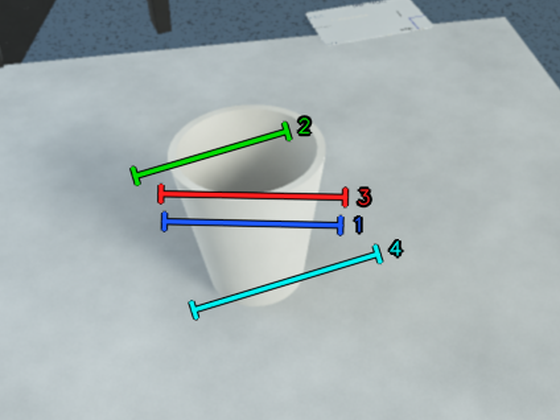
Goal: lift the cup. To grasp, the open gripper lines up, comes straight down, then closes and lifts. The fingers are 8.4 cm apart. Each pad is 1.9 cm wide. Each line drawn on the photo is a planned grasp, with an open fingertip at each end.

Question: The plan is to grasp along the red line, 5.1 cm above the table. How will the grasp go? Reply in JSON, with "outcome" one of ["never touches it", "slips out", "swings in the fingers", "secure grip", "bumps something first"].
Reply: {"outcome": "secure grip"}
